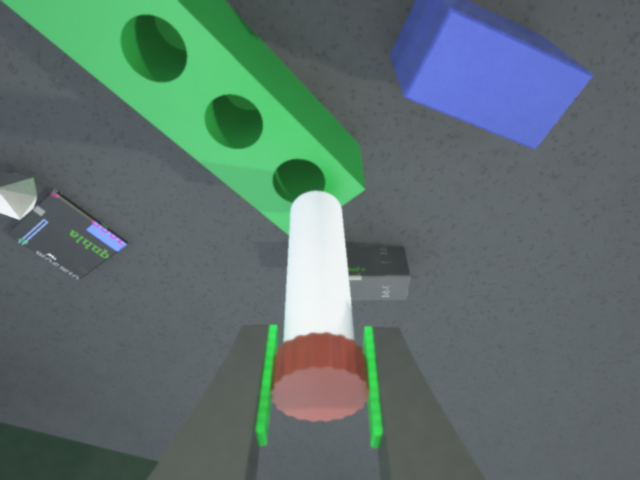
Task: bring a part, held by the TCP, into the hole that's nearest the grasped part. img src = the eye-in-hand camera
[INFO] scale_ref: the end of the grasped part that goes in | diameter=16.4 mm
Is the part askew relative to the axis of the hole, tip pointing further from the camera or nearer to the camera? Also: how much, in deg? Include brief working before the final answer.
Tip at (316, 210)
50 mm back along its center line: (318, 333)
If it were straight, that would be at (311, 335)
The difference has a component of 3.0 px nearer to the camera
At about 2.64 px/mm, that's 3.0 / 2.64 = 1.1 mm
Its back end leans asin(1.1 / 50) = 1° that way, so its tip points further from the camera
=> further, 1 deg

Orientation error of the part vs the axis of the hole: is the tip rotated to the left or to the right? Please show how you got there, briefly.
Tip at (316, 210)
50 mm back along its center line: (318, 333)
If it were straight, that would be at (311, 335)
The difference has a component of 7.1 px to the right
At about 4.22 px/mm, that's 7.1 / 4.22 = 1.7 mm
Its back end leans asin(1.7 / 50) = 2° that way, so its tip points to the left
=> left

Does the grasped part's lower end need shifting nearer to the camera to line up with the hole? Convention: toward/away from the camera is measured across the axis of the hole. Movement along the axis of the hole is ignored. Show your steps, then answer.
Tip at (316, 210), hole at (298, 182)
Gap along the axis ≈ 7.5 mm
Pushed straight in, it lands at (316, 197)
Its miss has a component of 14.4 px further from the camera
Scale that way ≈ 2.5 px/mm
Offset = 14.4 / 2.5 = 5.8 mm
=> yes

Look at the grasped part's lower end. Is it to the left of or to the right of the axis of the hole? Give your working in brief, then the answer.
Tip at (316, 210), hole at (298, 182)
Gap along the axis ≈ 7.5 mm
Pushed straight in, it lands at (316, 197)
Its miss has a component of 18.6 px to the right
Scale that way ≈ 2.99 px/mm
Offset = 18.6 / 2.99 = 6.2 mm
=> right

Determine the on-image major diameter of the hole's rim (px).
53 px

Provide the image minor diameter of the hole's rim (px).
45 px

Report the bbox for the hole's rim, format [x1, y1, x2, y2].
[272, 158, 325, 203]

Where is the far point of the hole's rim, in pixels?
(297, 203)

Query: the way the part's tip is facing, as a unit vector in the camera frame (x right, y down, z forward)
[-0.02, -0.63, 0.78]

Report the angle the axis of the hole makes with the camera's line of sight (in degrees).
33 deg
